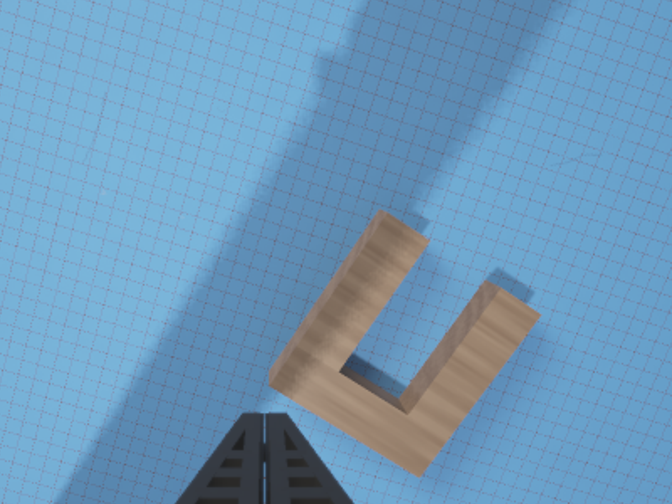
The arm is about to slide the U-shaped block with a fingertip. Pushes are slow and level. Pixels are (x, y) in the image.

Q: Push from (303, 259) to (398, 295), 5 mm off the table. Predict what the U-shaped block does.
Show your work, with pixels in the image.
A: In the image, it goes mostly right.
The center of mass is at (391, 354).
The push's line passes above the center of mass.
Pushing right, above the center of mass, turns it clockwise.
Answer: It slides, and turns clockwise by about 25° (seen from above).
